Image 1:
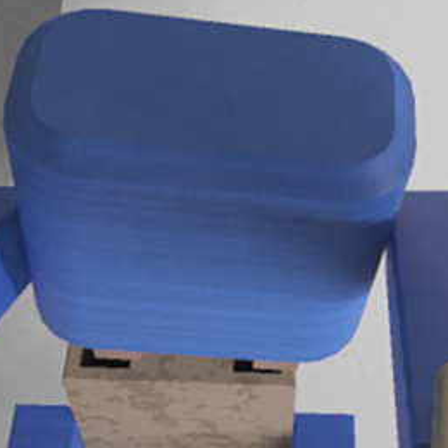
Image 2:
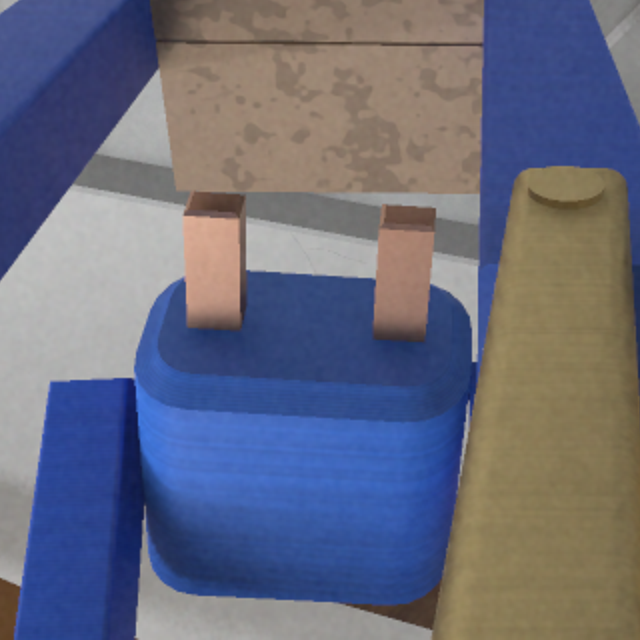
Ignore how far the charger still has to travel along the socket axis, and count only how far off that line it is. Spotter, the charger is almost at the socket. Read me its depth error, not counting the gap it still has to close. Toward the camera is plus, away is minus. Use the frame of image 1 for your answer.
+2.1 mm

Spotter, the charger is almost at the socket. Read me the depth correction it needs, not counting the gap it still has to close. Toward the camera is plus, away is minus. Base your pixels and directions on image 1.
-2.1 mm

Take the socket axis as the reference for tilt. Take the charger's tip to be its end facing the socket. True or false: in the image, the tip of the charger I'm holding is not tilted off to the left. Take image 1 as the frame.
False

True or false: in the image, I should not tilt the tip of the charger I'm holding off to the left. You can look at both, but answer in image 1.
True

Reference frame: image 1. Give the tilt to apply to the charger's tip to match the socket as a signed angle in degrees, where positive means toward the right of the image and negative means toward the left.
+5°

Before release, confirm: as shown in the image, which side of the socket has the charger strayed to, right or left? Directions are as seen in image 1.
Right
